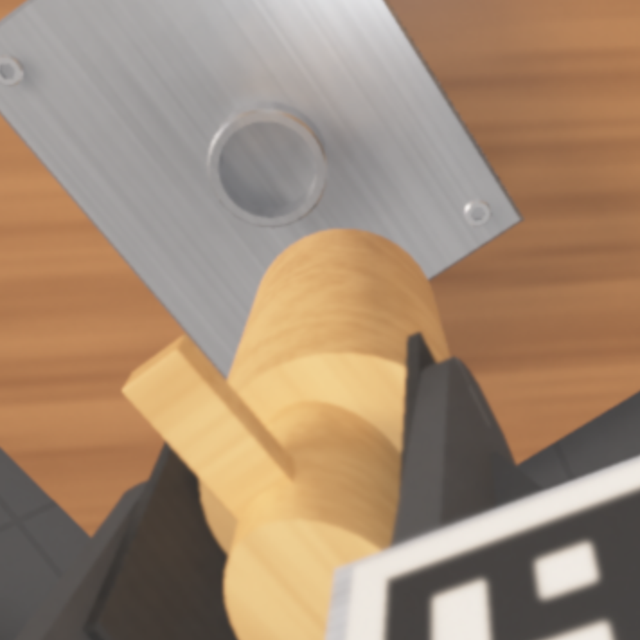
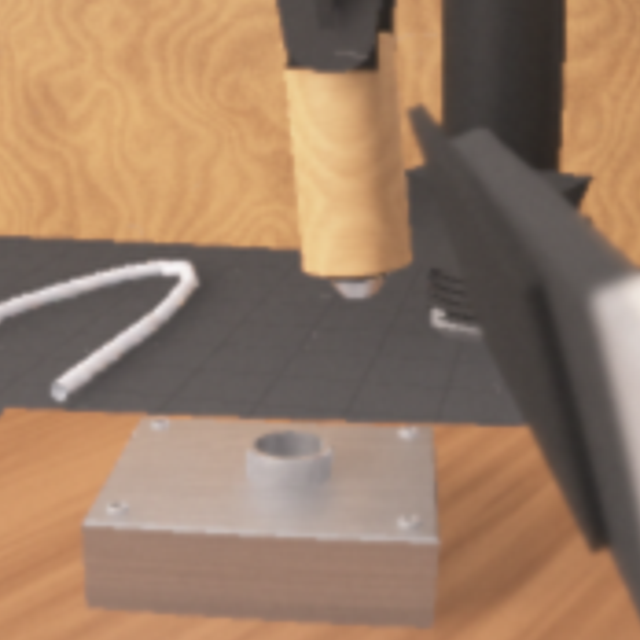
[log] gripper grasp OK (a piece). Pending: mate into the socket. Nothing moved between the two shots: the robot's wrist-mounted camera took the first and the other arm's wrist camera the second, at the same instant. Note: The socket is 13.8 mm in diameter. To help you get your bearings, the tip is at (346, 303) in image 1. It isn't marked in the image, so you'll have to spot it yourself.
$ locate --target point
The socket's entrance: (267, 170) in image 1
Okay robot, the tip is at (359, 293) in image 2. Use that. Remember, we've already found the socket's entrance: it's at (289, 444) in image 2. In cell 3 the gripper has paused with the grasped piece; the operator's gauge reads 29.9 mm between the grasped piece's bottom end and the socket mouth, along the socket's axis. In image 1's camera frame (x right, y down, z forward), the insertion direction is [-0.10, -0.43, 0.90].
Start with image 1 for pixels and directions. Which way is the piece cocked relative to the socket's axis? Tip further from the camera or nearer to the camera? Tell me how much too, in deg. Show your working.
Tip at (346, 303)
50 mm back along its center line: (340, 494)
If it were straight, that would be at (355, 547)
The difference has a component of 50.0 px nearer to the camera
At about 11.49 px/mm, that's 50.0 / 11.49 = 4.4 mm
Its back end leans asin(4.4 / 50) = 5° that way, so its tip points further from the camera
Final answer: further, 5°
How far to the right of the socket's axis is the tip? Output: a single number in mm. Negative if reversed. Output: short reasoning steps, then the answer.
Tip at (346, 303), socket at (267, 170)
Gap along the axis ≈ 29.9 mm
Pushed straight in, it lands at (343, 229)
Its miss has a component of 80.5 px to the right
Scale that way ≈ 7.01 px/mm
Offset = 80.5 / 7.01 = 11.5 mm
Final answer: +11.5
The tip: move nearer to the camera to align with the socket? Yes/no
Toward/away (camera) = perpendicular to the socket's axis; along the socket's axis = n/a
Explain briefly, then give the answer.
Image 1: tip at (346, 303), socket at (267, 170)
Image 2: tip at (359, 293), socket at (289, 444)
Let g be the gap along the axis, d the offset away from image 1's camera, and s the offset to the right in image 1
s ≈ 11.5 mm
In image 1 it looks 12.8 mm out along the axis: 0.25 g + 0.96 d - 0.15 s = 12.8
In image 2 it looks 28.7 mm out along the axis: 0.92 g - 0.27 d + 0.27 s = 28.7
Solving: g = 30.0 mm, d = 7.3 mm
Final answer: yes
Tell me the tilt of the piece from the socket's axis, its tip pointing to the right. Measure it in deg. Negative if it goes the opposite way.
+2
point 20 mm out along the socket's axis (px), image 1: (258, 209)
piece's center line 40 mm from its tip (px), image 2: (341, 84)
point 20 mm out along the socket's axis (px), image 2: (289, 347)
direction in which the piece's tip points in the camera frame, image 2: [0.12, 0.97, 0.21]
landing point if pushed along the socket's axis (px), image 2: (356, 439)
